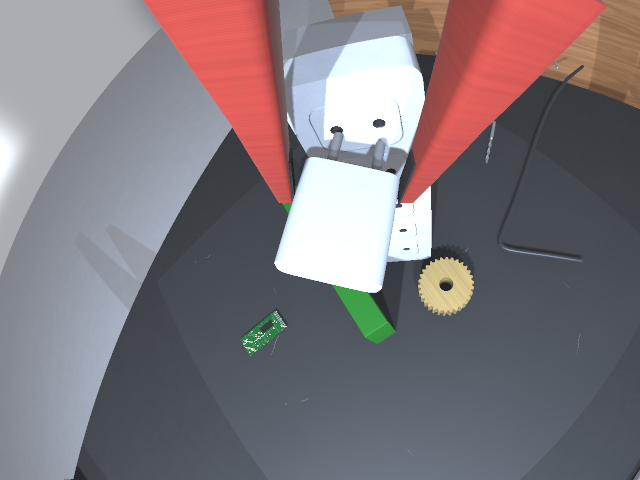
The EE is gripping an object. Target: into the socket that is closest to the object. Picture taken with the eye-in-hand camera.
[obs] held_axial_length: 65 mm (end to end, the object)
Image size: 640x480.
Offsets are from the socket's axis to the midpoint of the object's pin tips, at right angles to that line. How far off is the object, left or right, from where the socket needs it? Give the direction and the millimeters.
1 mm right

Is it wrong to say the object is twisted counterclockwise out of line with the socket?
Yes

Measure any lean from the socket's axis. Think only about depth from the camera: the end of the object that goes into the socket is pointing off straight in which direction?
Toward the camera

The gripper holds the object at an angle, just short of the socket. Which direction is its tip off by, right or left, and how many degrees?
Right, 11 degrees

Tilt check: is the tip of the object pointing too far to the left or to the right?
right

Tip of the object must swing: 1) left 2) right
1

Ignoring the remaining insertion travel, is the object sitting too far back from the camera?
Yes.

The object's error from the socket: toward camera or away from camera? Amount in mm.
Away from camera, 5 mm.

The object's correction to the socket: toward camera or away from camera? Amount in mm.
Toward camera, 5 mm.
